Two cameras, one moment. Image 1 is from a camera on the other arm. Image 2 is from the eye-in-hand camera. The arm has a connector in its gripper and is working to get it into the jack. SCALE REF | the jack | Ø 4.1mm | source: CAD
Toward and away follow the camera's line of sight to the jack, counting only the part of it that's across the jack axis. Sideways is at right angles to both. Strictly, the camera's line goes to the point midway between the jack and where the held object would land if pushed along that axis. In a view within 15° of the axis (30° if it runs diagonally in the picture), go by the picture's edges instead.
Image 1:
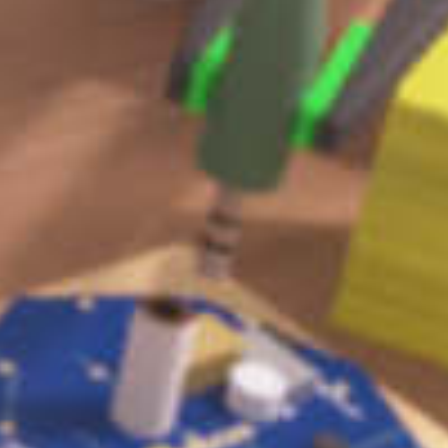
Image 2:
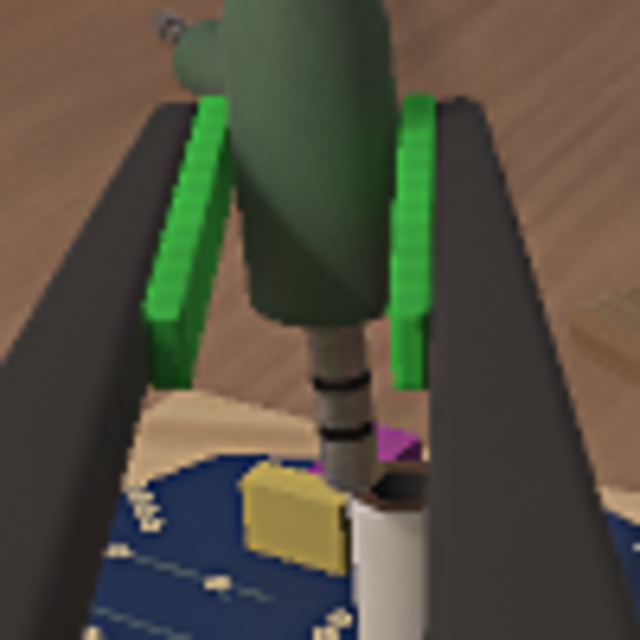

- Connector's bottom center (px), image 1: [208, 274]
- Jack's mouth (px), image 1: [166, 310]
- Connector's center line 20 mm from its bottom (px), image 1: [251, 122]
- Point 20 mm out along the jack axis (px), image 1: [202, 156]
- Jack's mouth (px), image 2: [401, 486]
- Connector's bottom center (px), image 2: [352, 484]
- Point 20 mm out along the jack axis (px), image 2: [385, 215]
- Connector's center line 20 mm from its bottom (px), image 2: [321, 201]
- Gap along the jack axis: 3 mm
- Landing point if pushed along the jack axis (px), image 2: [356, 528]
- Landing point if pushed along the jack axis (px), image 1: [202, 298]
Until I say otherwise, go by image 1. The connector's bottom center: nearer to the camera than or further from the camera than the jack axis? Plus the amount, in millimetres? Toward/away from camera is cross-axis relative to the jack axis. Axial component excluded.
Further, 4 mm
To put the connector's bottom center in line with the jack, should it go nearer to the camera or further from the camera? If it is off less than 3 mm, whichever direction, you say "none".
Nearer
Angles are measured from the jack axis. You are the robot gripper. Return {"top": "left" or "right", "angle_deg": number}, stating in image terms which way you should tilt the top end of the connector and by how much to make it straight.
{"top": "left", "angle_deg": 2}
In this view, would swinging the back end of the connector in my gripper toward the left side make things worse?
No
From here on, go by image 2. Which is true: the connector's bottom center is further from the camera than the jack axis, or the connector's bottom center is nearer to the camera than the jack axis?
Nearer
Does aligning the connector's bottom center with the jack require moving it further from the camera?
Yes
